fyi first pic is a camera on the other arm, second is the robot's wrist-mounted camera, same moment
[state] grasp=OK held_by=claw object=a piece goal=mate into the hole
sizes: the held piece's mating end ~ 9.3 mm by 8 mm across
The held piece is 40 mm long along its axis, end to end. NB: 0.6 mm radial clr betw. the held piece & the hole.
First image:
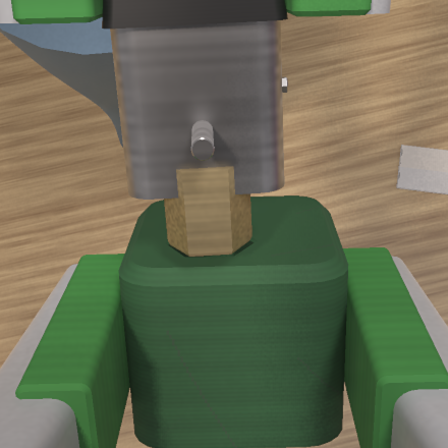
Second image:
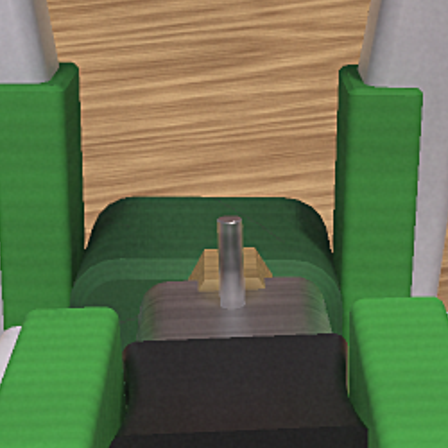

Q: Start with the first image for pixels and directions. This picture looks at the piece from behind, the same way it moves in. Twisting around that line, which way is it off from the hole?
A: Counterclockwise.
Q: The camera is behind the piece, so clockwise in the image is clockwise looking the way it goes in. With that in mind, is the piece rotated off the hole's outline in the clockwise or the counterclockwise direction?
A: It's rotated off in the counterclockwise direction.
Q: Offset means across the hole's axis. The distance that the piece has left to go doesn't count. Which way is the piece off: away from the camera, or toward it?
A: toward
